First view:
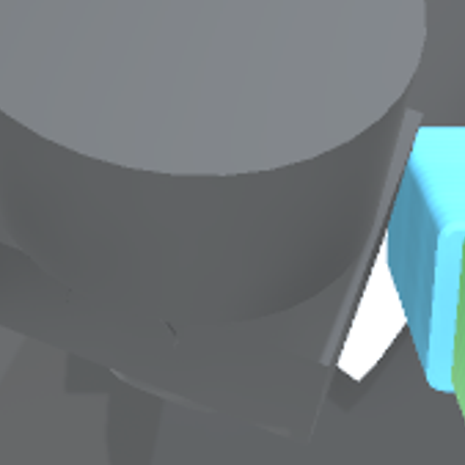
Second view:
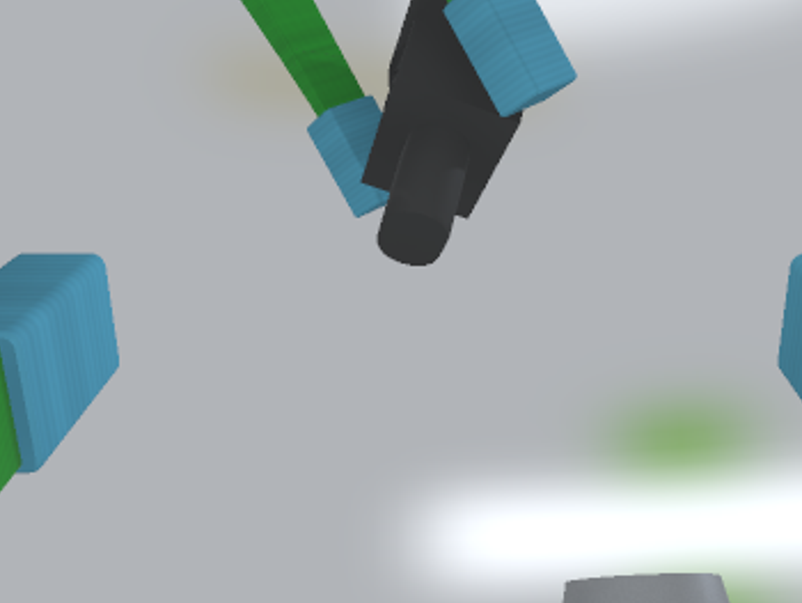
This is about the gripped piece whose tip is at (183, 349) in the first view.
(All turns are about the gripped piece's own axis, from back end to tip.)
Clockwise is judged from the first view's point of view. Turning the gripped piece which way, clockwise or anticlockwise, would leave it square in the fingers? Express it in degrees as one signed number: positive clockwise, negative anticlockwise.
-22
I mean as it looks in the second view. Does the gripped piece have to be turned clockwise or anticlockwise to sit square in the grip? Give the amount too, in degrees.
22° clockwise
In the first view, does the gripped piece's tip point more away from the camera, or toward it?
away
